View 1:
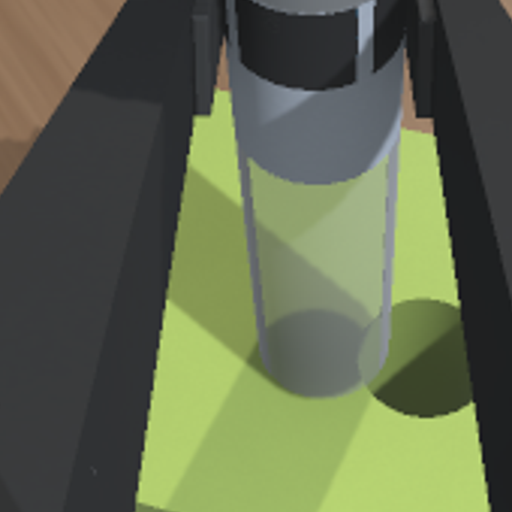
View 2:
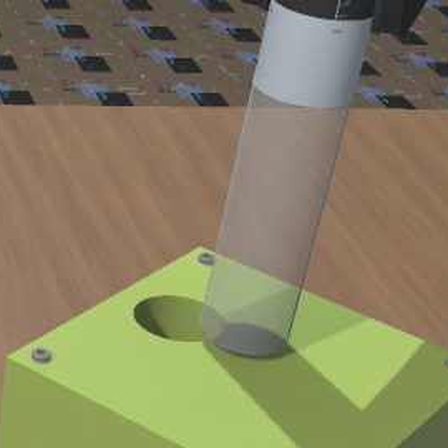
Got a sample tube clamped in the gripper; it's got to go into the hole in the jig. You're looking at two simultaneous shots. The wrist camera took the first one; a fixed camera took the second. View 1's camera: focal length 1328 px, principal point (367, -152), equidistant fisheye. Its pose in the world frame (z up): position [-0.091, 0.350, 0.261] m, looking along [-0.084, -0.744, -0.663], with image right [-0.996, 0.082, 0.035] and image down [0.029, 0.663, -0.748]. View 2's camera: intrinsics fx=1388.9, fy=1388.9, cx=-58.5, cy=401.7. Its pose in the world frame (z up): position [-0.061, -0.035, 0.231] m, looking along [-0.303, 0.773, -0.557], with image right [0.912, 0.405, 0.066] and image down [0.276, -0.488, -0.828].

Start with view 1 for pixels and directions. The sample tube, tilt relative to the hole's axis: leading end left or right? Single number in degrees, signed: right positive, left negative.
1

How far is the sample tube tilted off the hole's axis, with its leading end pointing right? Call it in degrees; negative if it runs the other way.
1

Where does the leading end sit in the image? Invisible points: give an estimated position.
(323, 343)

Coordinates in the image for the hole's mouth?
(425, 356)

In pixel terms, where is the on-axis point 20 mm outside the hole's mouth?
(434, 297)

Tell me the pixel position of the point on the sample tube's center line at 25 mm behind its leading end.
(321, 264)

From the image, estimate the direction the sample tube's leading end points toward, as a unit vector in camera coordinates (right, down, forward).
[-0.01, 0.75, 0.66]

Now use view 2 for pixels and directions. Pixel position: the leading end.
(242, 334)

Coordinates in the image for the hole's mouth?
(178, 318)

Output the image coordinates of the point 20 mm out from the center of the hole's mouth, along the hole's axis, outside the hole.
(192, 243)

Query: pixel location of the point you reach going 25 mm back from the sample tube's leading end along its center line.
(266, 239)

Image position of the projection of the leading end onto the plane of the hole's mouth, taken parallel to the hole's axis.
(241, 340)

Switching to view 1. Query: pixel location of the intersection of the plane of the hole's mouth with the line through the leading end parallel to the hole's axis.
(323, 348)
